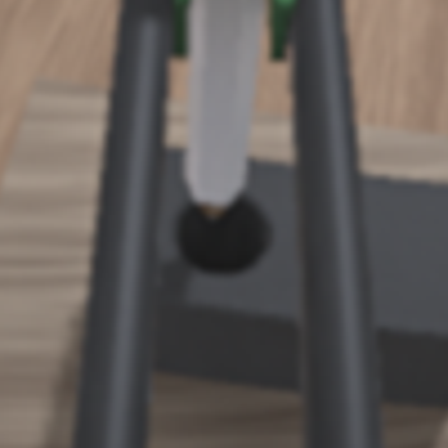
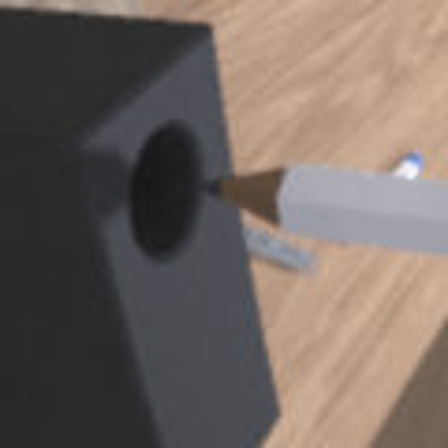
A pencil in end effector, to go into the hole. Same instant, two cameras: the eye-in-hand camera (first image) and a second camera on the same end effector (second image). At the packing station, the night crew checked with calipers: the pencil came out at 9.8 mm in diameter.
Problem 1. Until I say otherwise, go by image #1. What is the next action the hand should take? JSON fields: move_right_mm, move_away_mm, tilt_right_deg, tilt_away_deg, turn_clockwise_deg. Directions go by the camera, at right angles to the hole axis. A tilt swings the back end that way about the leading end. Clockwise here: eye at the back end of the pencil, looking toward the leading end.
{"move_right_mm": 2.0, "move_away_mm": 0.3, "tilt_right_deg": 1, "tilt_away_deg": 0, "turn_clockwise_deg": 0}
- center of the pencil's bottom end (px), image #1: [212, 217]
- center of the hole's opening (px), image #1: [221, 232]
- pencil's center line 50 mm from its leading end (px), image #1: [224, 50]
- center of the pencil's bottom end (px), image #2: [204, 186]
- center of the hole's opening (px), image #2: [168, 192]
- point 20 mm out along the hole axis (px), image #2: [304, 212]
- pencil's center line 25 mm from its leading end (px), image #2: [383, 210]
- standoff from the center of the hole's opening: 6 mm
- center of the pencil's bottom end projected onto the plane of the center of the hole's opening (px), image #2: [164, 180]
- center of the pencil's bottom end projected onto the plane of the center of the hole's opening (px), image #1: [210, 232]
